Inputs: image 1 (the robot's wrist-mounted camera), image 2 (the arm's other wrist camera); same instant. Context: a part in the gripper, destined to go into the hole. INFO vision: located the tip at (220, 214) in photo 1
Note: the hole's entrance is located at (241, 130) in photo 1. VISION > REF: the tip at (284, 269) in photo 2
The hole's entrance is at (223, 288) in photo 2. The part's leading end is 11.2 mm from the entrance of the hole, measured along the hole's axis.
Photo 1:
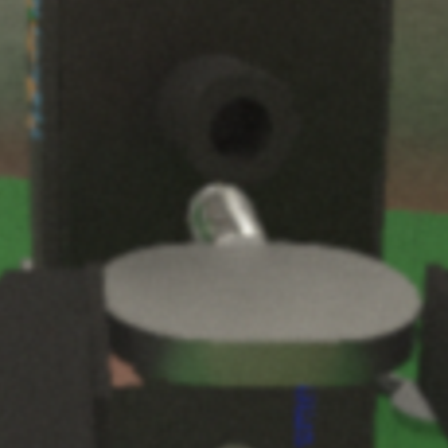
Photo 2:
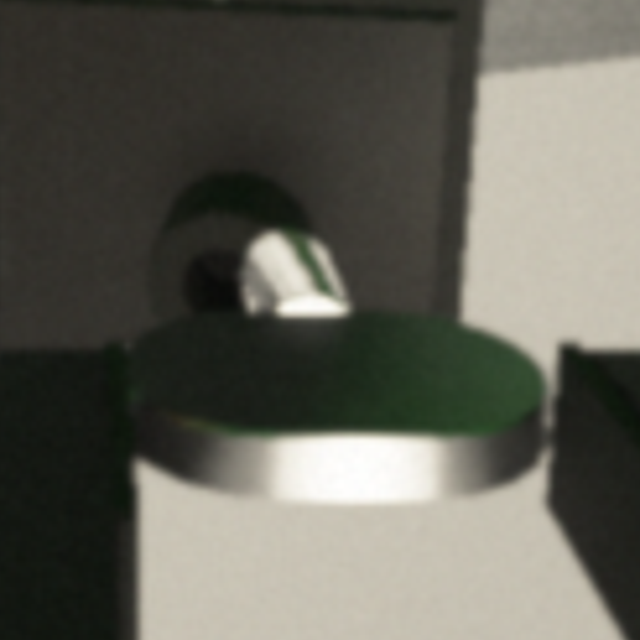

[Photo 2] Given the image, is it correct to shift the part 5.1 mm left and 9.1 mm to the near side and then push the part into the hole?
No. That move goes the wrong way. Swing the part's rear end 12° left and 7° to the far side, pivoting on its tip. Move the part 5.1 mm left and 9.1 mm to the far side. Then guide it straight in.
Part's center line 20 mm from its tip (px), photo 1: (244, 282)
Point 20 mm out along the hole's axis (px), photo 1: (304, 168)
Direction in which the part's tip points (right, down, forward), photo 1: [0.00, -0.24, 0.97]
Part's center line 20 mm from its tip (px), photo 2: (316, 359)
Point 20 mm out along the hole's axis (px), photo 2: (193, 382)
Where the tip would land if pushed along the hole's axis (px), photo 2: (295, 223)
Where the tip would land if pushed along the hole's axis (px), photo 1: (190, 190)
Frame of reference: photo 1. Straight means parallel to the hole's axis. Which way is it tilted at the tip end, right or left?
right
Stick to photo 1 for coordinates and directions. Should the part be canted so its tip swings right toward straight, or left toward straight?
Left
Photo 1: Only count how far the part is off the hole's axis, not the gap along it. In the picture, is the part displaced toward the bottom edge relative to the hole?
Yes
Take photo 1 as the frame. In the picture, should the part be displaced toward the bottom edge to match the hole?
No
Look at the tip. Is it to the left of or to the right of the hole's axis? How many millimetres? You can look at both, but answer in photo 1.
Left, 6.9 mm
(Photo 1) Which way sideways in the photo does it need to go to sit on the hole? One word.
right
